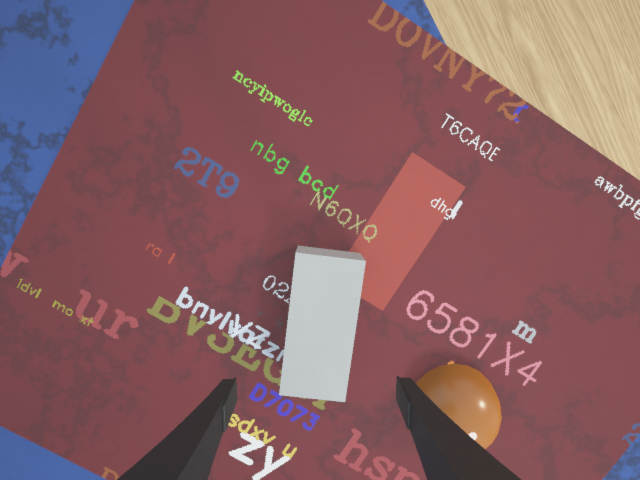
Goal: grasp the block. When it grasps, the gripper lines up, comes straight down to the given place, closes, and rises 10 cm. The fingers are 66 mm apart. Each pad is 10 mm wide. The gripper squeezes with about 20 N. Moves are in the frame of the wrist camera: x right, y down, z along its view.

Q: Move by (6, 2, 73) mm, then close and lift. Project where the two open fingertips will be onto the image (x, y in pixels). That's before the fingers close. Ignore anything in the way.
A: (274, 339) and (377, 338)

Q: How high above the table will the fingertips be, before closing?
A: 8 mm

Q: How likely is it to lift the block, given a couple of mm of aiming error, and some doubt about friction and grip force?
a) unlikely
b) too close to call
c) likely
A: c

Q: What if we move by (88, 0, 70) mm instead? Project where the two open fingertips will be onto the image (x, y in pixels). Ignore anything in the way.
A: (405, 337) and (509, 337)

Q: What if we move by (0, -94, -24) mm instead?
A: (218, 144) and (412, 144)

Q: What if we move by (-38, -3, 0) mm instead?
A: (145, 382) and (304, 381)

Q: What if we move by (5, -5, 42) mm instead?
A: (266, 344) and (387, 343)
